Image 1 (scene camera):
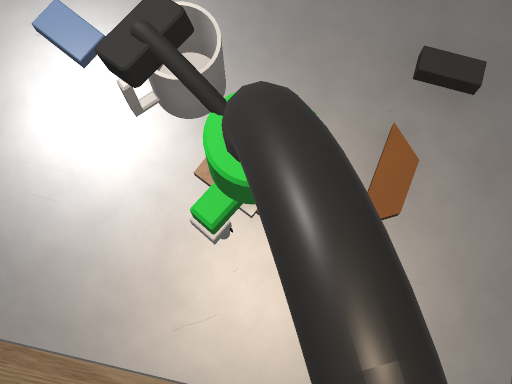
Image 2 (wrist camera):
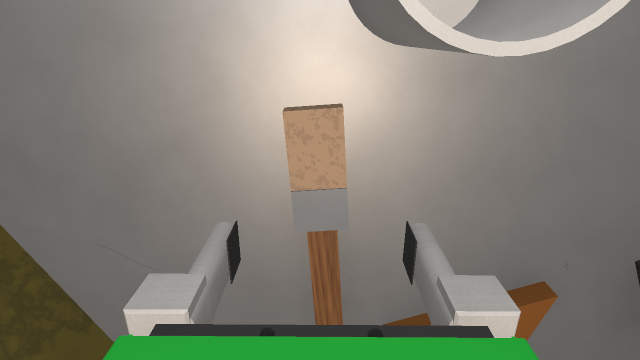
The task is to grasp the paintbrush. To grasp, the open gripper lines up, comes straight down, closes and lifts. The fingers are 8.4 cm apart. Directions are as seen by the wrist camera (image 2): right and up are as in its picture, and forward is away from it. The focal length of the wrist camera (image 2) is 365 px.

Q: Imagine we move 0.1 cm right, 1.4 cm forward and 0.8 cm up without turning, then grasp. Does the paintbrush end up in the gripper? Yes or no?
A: No
